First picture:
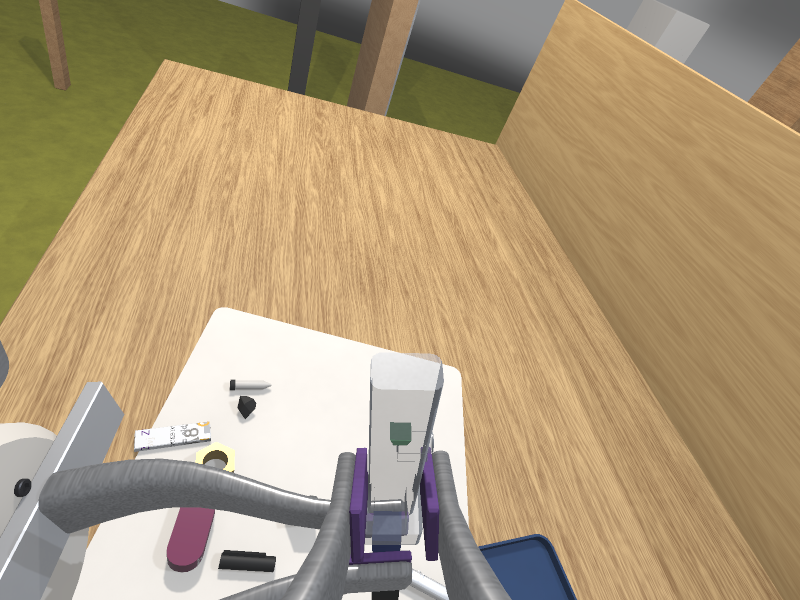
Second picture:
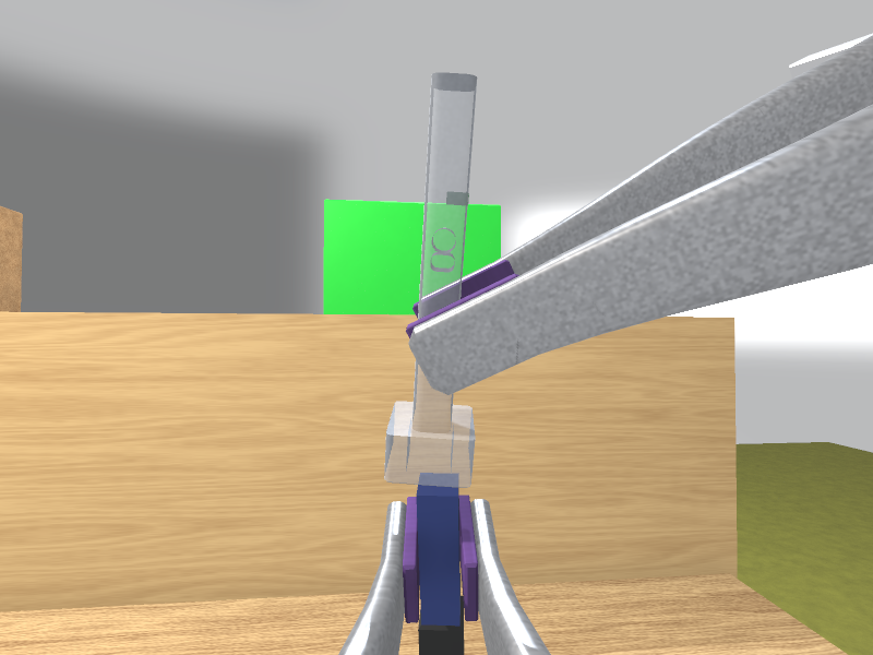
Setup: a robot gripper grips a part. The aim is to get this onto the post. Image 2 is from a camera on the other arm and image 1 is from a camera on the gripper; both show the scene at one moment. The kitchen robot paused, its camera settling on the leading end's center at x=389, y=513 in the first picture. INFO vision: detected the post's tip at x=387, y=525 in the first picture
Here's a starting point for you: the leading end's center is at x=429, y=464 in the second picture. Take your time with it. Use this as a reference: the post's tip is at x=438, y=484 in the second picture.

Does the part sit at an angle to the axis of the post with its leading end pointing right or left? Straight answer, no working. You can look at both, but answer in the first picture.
left
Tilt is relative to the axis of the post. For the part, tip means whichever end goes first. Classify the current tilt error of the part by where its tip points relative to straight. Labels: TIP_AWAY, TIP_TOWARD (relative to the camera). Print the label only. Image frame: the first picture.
TIP_AWAY
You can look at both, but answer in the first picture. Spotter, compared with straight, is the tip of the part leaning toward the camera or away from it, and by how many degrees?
Away from the camera, 5°
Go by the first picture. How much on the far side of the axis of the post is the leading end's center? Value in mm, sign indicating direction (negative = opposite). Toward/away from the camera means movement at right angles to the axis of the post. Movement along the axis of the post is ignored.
2
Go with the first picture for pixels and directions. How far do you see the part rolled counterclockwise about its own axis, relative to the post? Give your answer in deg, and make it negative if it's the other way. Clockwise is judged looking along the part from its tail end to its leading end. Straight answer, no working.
2
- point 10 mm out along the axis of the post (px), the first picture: x=387, y=510
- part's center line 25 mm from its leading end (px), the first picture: x=393, y=476
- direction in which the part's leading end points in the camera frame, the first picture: [-0.06, 0.68, 0.73]
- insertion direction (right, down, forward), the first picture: [-0.03, 0.74, 0.67]
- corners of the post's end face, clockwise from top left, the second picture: x=420, y=472, x=458, y=473, x=458, y=496, x=416, y=495
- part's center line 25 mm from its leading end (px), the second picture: x=437, y=340
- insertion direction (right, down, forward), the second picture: [0.02, 0.97, 0.26]
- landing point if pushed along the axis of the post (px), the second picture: x=429, y=482
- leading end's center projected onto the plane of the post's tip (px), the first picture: x=389, y=519
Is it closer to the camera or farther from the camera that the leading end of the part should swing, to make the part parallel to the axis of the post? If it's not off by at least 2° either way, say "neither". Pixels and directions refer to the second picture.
neither
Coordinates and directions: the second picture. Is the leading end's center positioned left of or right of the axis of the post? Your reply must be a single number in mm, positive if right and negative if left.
-2
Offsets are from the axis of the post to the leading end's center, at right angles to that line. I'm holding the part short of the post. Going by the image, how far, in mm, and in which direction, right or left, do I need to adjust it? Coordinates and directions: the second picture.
2 mm, right
